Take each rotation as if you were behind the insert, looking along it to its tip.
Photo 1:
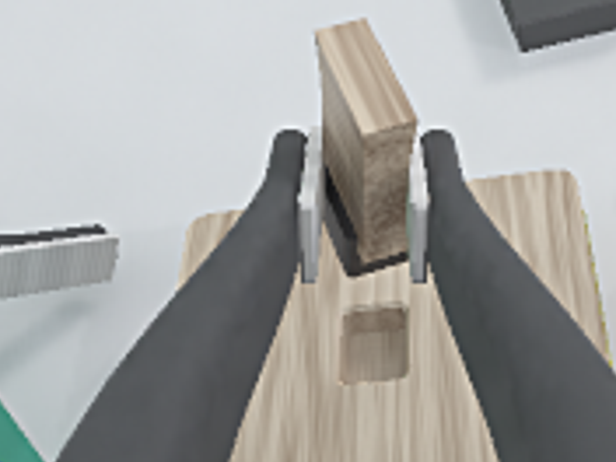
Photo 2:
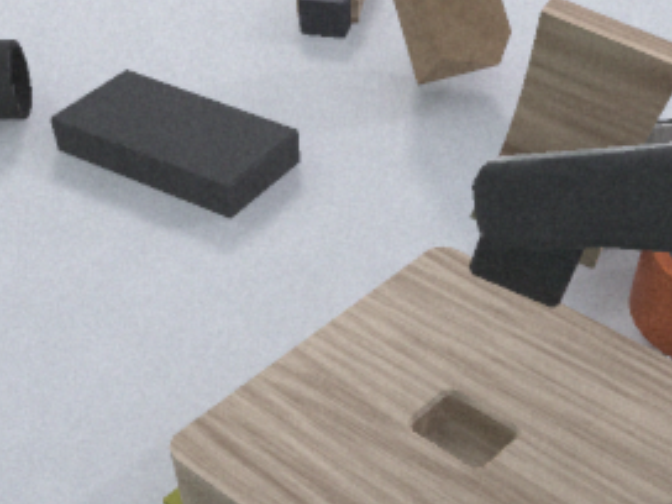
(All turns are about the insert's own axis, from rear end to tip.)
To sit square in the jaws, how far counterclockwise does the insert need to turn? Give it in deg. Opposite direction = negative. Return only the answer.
-20

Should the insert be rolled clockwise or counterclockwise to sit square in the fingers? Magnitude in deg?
Clockwise, 20 deg

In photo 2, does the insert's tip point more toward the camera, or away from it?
Away
